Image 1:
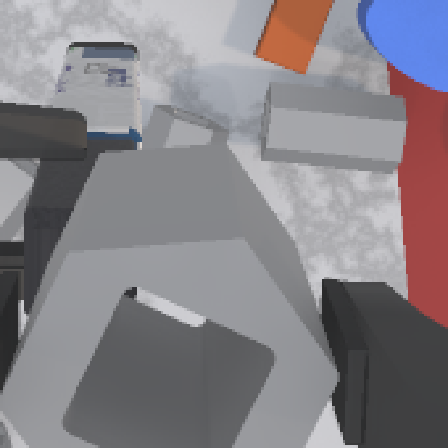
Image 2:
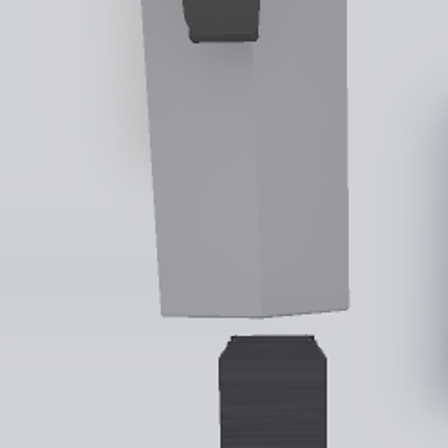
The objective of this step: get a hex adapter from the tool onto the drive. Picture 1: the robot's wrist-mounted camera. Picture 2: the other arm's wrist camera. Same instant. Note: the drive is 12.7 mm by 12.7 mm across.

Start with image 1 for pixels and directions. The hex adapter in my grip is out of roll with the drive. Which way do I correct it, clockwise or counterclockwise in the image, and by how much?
Counterclockwise, by 24°.
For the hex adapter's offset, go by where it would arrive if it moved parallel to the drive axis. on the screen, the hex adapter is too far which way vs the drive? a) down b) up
b
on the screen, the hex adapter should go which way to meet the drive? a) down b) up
a
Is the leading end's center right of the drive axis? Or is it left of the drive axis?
Right
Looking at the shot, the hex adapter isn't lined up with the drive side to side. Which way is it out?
Right
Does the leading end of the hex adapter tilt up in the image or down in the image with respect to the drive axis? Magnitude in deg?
Down, 1°
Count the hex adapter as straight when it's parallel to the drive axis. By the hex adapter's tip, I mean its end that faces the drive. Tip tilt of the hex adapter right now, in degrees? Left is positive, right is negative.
-2°
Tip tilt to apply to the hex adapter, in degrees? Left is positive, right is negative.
+2°
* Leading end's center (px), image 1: (172, 252)
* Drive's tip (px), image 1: (79, 267)
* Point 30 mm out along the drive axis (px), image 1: (69, 355)
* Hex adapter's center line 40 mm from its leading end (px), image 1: (169, 368)
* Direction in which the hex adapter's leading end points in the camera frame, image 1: [-0.02, -0.19, 0.98]
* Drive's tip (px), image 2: (272, 337)
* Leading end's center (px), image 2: (251, 309)
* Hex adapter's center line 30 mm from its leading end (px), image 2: (242, 58)
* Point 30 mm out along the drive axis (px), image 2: (268, 70)
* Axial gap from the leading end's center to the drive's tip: 2.9 mm
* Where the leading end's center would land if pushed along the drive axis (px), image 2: (251, 332)
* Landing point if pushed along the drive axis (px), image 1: (171, 246)
